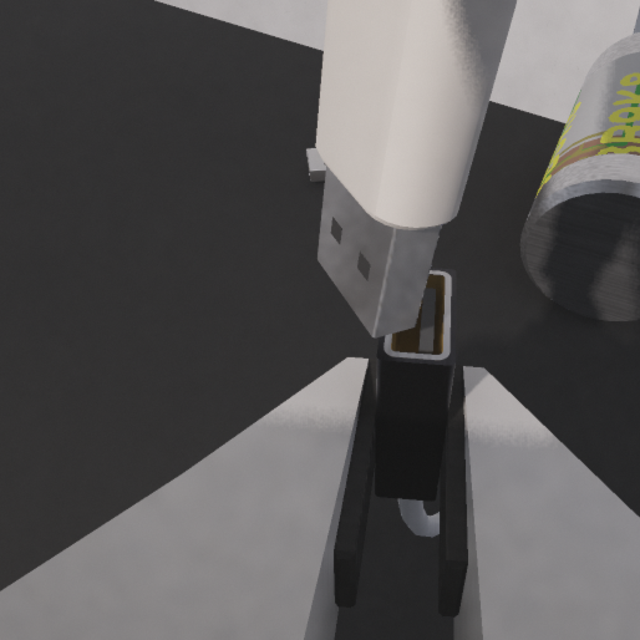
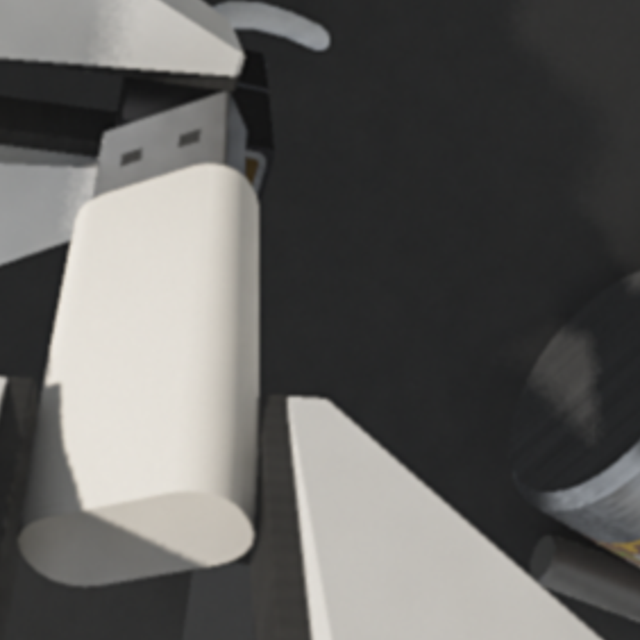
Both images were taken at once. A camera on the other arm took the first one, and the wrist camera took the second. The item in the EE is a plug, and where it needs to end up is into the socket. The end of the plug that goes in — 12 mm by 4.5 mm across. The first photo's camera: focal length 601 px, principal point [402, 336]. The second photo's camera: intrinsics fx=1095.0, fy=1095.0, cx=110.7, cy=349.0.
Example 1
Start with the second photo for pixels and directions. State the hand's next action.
Tilt the plug's rear end 8° nearer to the camera, pivoting on its leading end. Turn it 34° clockwise, as seen from its rear end. Shift the plug 1.5 mm to the right and 5.8 mm further from the camera. Then guide it straight in.

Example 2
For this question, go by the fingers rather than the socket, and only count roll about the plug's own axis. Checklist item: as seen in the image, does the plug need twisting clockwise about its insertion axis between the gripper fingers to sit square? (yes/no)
Yes

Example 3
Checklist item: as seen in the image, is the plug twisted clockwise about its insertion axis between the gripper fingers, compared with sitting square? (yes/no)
No
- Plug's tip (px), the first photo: [363, 292]
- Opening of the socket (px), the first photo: [419, 310]
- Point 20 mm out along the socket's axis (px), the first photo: [434, 119]
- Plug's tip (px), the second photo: [174, 131]
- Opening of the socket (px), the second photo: [189, 169]
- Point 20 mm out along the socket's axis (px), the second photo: [185, 287]
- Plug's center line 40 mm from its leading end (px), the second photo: [138, 488]
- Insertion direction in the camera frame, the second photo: [0.07, -0.60, 0.80]
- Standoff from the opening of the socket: 3.9 mm
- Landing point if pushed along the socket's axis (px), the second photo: [175, 112]
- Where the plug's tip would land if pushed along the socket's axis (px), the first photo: [364, 323]

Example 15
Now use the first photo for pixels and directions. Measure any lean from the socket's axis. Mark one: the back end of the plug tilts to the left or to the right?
right

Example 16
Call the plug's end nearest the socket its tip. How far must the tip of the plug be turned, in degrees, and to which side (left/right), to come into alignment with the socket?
8 degrees, right
